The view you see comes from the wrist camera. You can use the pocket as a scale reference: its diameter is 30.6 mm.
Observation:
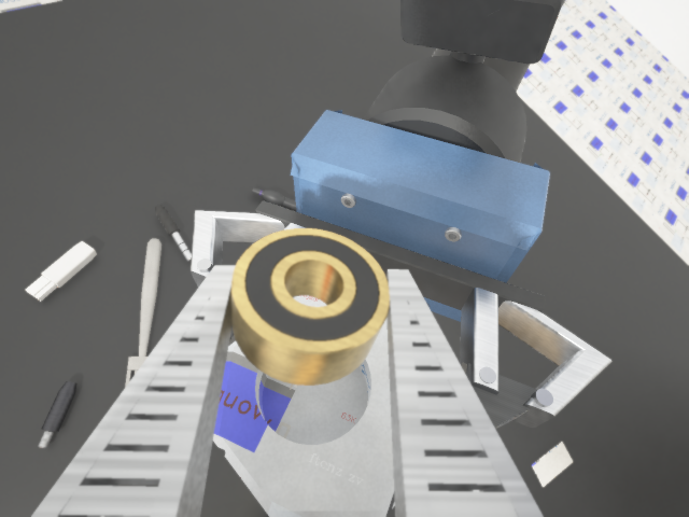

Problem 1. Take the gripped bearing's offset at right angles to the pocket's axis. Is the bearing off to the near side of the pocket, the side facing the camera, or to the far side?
far
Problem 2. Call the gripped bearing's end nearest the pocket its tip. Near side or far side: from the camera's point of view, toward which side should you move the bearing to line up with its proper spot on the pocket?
Near side
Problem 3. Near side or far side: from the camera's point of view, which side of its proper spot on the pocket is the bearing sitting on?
Far side
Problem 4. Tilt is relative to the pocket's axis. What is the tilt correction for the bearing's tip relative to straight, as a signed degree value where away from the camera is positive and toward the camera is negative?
+7°
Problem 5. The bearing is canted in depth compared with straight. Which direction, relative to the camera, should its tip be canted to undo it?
Away from the camera
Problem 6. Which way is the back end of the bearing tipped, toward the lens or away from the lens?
Away from the lens
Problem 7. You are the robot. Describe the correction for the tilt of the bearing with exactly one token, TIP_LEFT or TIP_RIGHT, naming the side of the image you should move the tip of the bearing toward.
TIP_RIGHT
